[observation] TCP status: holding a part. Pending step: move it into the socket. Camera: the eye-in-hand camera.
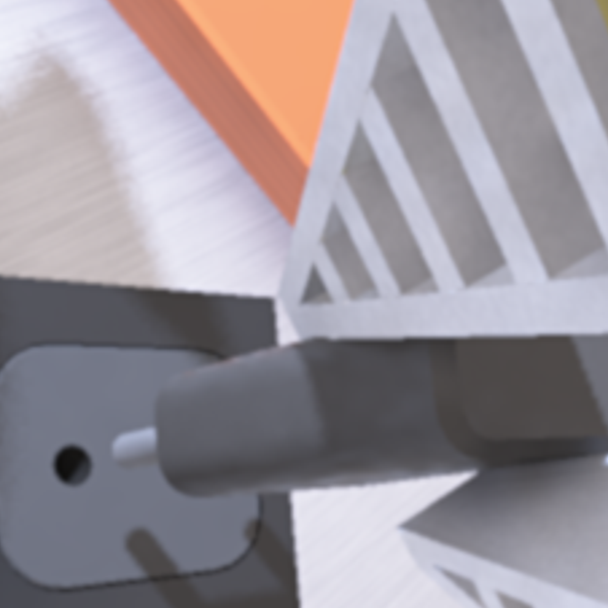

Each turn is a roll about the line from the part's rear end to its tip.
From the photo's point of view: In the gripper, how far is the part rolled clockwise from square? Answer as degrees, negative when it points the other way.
28
